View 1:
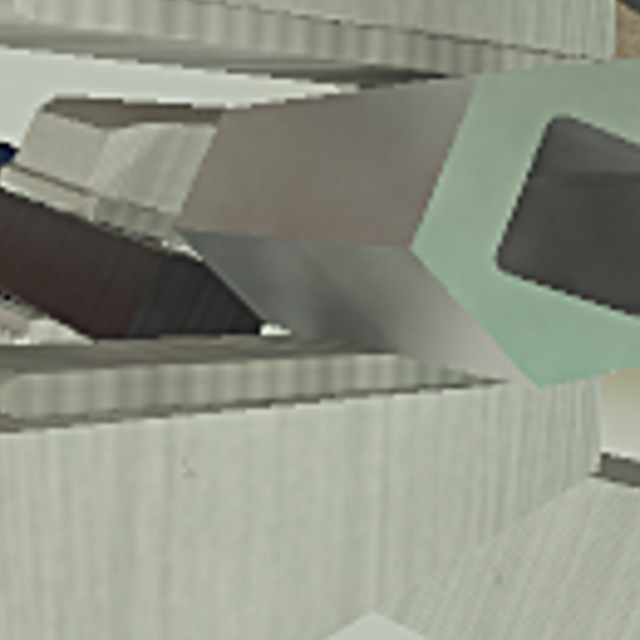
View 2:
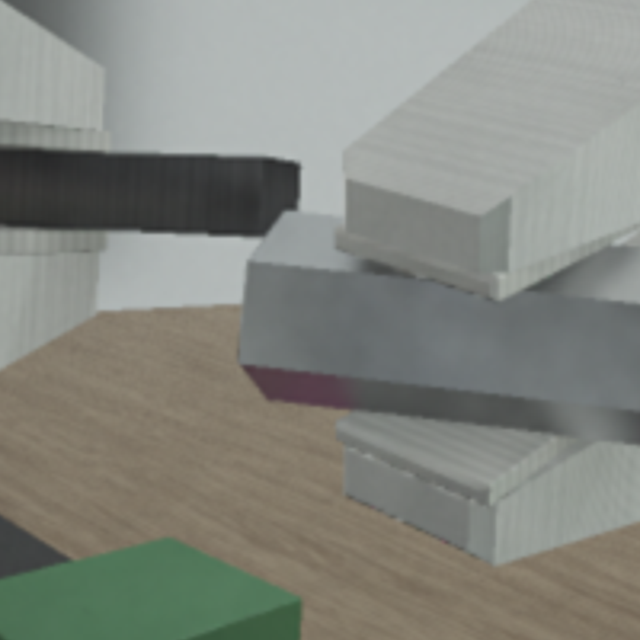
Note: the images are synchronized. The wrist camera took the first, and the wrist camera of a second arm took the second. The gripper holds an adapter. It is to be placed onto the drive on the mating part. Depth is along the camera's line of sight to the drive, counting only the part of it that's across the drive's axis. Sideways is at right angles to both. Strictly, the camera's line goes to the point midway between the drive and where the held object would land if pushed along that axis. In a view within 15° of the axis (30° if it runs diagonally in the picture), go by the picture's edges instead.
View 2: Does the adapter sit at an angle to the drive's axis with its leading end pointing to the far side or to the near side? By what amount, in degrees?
Near side, 8°
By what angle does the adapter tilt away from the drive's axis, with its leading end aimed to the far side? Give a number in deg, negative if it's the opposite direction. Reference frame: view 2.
-8
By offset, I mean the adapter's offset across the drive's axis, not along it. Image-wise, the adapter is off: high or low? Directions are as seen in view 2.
Low
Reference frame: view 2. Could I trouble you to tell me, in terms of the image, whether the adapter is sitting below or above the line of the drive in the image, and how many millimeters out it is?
Below, 8.2 mm
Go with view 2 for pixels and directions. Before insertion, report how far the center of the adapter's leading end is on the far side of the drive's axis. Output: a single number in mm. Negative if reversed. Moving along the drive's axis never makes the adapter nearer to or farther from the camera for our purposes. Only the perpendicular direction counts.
-2.4
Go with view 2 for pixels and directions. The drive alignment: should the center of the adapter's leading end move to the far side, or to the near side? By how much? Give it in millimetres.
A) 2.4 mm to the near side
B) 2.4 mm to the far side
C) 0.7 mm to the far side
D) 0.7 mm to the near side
B
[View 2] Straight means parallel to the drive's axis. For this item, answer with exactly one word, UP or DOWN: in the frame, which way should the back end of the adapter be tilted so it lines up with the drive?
UP
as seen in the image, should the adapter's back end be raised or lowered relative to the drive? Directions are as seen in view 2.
it should be raised.
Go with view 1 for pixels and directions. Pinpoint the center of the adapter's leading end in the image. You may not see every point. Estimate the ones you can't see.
(315, 207)
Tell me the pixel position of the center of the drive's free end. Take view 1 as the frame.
(201, 320)
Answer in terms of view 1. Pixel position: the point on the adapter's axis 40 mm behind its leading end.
(574, 217)
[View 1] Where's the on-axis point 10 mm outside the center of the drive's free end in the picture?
(265, 350)
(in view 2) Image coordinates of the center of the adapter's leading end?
(272, 305)
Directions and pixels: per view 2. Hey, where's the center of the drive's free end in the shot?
(281, 198)
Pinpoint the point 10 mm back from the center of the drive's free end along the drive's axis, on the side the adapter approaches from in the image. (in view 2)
(399, 203)
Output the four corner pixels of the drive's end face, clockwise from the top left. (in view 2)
(262, 155), (301, 162), (297, 239), (258, 238)
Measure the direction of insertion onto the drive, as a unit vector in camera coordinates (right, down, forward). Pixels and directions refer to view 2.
[-0.97, -0.04, 0.23]
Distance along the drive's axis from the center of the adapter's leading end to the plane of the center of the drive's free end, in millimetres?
1.1 mm
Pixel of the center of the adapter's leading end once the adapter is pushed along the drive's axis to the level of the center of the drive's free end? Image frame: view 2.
(259, 304)
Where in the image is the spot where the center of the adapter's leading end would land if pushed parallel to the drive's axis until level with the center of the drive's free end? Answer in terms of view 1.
(308, 205)
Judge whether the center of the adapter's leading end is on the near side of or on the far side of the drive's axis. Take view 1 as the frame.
Far side
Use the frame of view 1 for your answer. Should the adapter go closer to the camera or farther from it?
Closer
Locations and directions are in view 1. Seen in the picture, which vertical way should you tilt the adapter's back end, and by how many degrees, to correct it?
Down, 3°
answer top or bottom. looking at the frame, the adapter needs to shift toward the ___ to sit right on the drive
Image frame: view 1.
bottom
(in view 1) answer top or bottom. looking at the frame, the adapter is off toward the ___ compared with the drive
top
